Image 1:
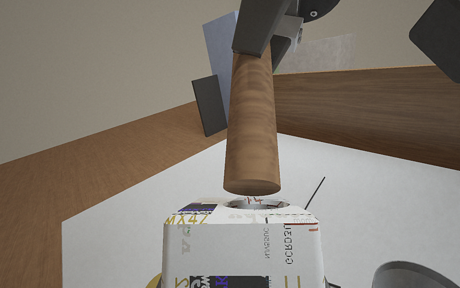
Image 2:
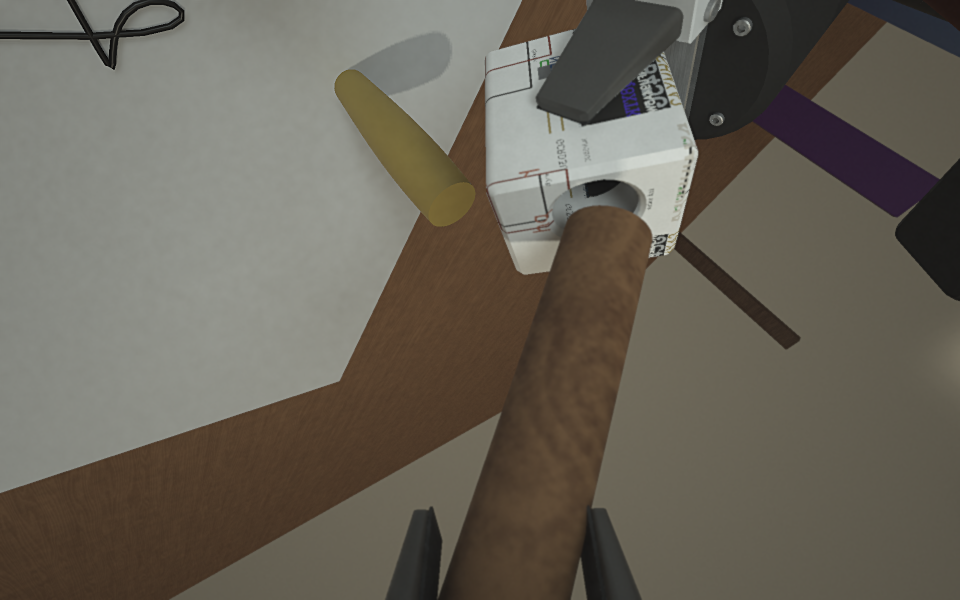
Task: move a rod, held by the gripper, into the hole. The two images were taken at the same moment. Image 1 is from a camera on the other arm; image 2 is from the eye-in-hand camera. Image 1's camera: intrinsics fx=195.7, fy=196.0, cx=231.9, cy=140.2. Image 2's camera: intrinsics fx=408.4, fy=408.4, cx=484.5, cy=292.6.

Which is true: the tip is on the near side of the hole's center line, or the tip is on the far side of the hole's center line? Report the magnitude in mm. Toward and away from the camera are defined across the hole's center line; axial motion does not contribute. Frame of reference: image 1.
2.6 mm to the near side
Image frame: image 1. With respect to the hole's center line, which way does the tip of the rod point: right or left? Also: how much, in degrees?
2 degrees left
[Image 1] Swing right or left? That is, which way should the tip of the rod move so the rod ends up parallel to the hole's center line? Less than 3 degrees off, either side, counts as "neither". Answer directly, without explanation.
neither
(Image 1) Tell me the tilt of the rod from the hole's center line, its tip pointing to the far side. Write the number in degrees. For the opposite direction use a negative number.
-21
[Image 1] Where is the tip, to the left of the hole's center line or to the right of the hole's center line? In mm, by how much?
1.5 mm left
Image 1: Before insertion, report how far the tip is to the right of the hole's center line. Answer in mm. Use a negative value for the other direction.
-1.5
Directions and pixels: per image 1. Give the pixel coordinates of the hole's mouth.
(255, 203)
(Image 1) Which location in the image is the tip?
(251, 188)
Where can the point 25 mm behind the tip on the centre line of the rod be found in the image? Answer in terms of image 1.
(251, 137)
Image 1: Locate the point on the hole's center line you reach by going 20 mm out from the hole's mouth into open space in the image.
(253, 157)
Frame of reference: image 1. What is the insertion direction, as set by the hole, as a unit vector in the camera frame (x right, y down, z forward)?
[0.02, 0.99, -0.17]
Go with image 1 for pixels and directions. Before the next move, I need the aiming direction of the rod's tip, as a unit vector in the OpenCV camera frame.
[-0.05, 0.86, -0.50]
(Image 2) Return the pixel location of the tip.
(607, 234)
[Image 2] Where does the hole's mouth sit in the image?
(595, 213)
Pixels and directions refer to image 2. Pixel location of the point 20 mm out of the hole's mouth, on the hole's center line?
(605, 273)
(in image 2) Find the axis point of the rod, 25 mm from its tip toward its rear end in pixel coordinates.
(585, 310)
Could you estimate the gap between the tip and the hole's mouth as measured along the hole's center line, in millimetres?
6.5
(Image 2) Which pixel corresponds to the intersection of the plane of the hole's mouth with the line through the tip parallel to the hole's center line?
(604, 215)
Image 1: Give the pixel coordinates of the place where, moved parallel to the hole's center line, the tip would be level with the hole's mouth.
(252, 204)
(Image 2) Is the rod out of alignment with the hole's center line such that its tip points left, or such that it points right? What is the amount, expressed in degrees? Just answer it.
20 degrees right
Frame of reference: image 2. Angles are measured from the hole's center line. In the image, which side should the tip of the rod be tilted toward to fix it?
Left
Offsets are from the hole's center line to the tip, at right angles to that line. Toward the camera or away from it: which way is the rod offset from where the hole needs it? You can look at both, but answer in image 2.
Away
